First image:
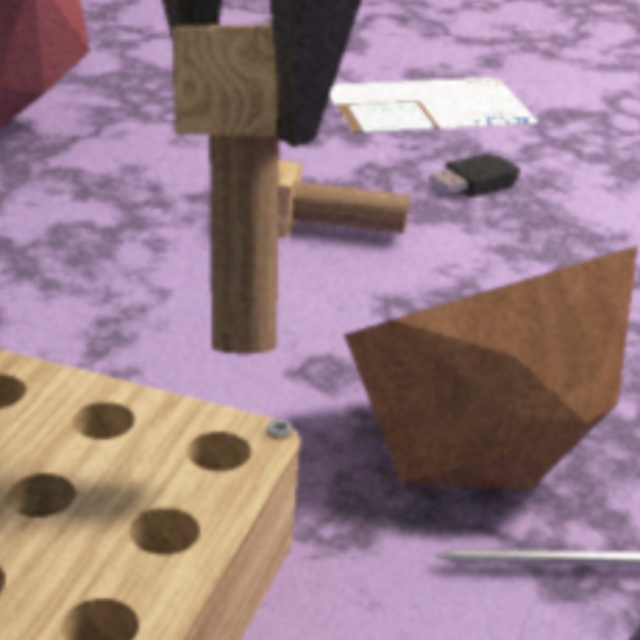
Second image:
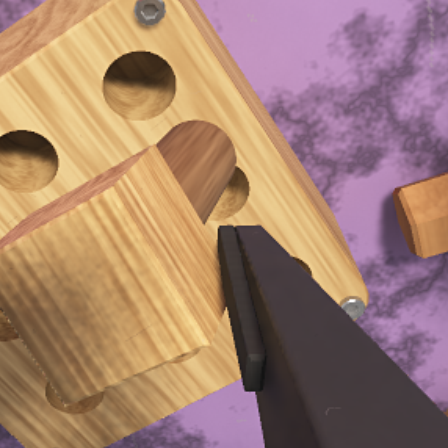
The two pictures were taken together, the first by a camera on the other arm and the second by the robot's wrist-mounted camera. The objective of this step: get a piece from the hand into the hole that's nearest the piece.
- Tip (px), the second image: (197, 158)
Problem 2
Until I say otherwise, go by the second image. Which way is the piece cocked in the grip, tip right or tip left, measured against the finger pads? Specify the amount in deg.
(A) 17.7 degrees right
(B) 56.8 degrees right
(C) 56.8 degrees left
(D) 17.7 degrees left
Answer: A
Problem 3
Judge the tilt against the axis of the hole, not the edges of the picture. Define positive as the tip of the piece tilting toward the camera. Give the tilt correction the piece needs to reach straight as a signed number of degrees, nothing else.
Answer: 13.7
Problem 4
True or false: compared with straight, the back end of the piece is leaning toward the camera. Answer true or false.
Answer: true
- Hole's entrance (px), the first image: (218, 451)
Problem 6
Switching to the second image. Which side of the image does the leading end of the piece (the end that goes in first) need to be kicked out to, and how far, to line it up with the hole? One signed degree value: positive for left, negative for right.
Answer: 15.7°
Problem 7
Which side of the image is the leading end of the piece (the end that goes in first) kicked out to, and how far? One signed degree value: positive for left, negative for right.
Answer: -15.7°
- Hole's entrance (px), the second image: (139, 86)
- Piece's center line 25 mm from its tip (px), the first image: (244, 223)
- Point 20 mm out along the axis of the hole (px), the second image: (143, 128)
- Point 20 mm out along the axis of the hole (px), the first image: (219, 380)
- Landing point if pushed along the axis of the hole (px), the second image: (181, 84)
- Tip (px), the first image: (244, 347)
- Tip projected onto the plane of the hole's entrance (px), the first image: (240, 470)
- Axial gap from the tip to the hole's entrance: 33.2 mm
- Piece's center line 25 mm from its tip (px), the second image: (162, 204)
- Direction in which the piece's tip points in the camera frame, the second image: [0.30, -0.37, 0.88]
